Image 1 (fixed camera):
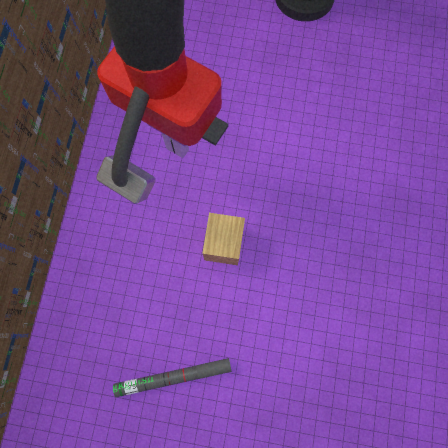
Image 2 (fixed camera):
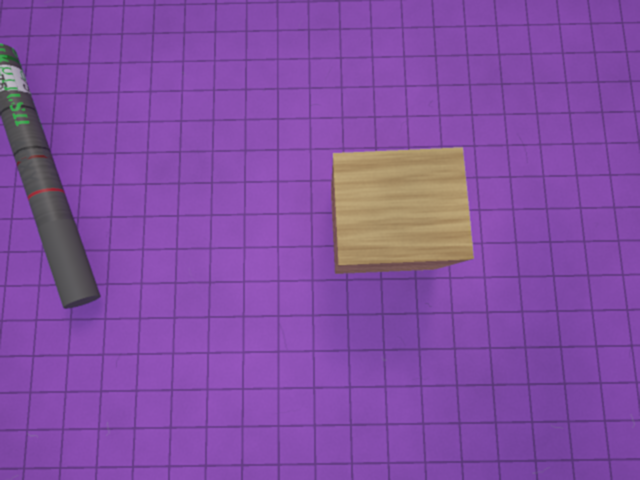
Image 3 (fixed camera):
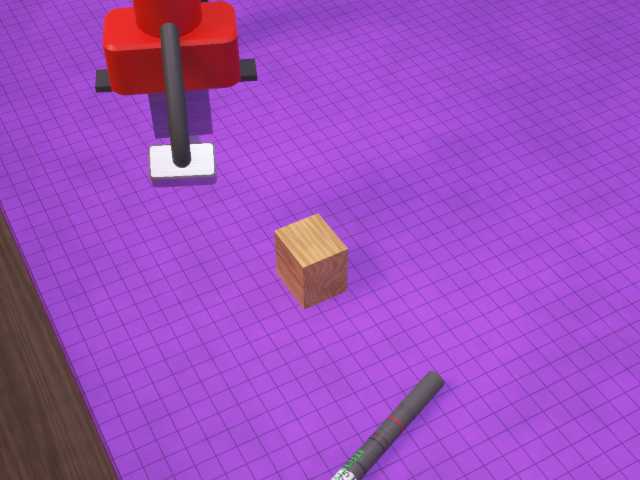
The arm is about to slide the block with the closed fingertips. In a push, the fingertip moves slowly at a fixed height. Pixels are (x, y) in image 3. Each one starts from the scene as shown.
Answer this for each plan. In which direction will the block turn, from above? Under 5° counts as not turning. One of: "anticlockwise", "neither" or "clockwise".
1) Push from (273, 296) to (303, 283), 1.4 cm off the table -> anticlockwise
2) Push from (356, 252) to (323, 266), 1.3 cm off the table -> neither
